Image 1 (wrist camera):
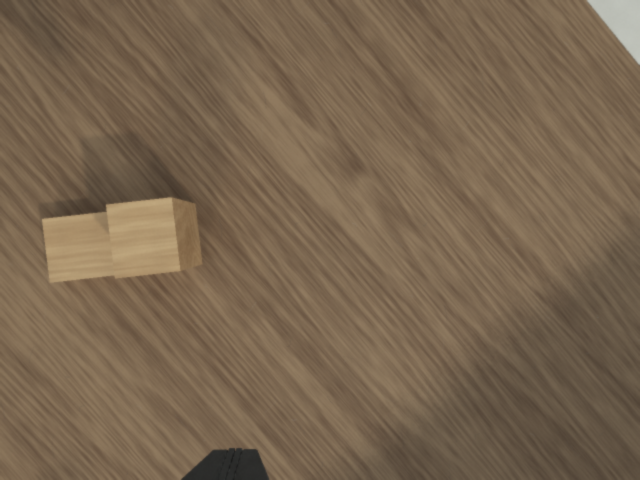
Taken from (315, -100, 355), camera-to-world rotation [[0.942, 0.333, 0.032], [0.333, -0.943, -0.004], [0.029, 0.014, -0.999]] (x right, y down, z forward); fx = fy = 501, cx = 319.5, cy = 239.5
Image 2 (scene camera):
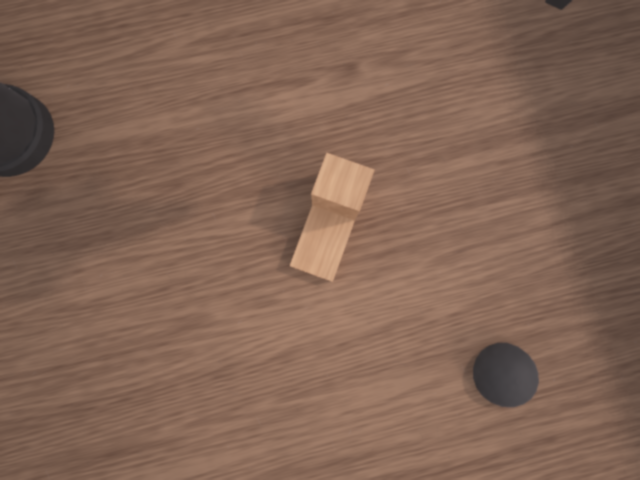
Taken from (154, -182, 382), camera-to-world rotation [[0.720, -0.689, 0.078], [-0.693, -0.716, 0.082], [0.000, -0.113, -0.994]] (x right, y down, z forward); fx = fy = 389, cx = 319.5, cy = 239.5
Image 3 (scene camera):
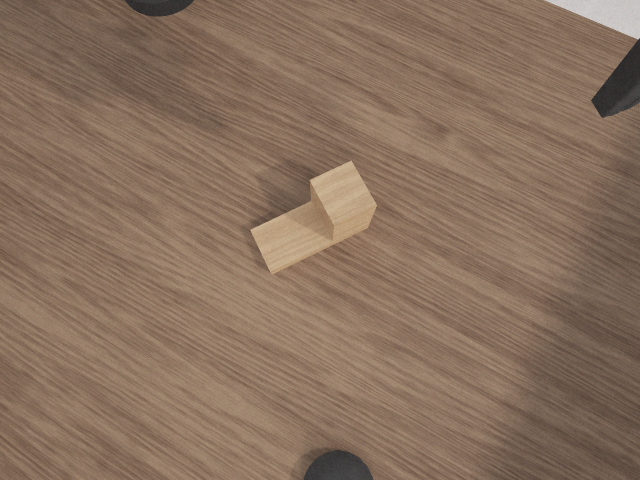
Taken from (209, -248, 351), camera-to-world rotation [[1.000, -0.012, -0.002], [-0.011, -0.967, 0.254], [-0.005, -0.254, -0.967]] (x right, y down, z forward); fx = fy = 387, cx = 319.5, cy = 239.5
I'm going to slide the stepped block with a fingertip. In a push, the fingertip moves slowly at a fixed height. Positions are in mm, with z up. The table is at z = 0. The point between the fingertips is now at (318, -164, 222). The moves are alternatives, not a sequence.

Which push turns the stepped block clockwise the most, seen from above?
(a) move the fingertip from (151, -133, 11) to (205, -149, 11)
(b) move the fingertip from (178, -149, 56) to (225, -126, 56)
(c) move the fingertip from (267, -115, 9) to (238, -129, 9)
(b)

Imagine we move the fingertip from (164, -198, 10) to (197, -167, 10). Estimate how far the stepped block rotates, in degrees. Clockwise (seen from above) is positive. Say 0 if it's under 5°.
11

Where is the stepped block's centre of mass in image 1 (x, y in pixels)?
(141, 239)

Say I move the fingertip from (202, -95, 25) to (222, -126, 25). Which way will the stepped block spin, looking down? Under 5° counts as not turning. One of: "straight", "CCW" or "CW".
CW

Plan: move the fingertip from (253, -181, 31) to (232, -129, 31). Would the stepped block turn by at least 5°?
Yes.

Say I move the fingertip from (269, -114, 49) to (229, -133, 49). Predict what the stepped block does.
It slides along with almost no turn.
